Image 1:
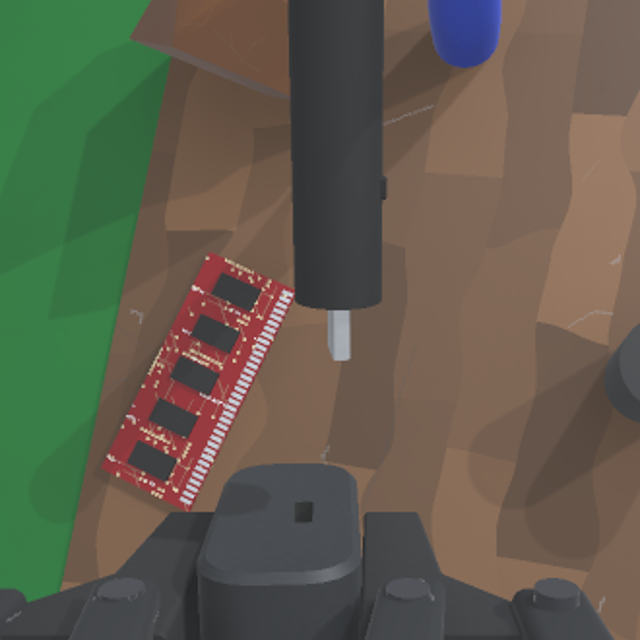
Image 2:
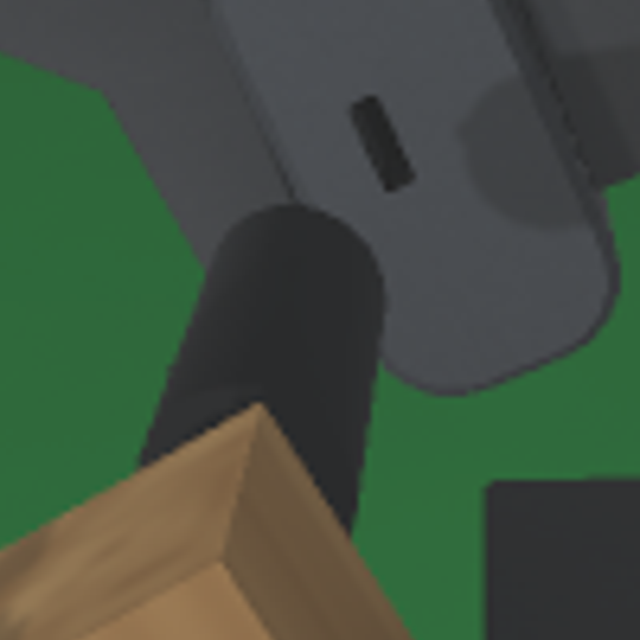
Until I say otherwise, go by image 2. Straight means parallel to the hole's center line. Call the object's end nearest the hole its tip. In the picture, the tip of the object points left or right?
right

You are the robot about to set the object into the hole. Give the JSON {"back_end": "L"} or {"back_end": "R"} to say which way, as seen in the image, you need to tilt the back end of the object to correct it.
{"back_end": "R"}

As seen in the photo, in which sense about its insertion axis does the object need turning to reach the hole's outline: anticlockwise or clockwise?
clockwise

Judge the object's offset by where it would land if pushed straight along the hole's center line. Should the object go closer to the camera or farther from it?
Closer

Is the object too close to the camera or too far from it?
Too far

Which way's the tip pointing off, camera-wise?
Away from the camera.

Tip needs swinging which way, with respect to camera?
Toward the camera.

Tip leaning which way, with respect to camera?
Away from the camera.

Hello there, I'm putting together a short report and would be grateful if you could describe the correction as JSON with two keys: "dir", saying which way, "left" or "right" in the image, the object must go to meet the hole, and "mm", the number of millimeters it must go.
{"dir": "right", "mm": 4}
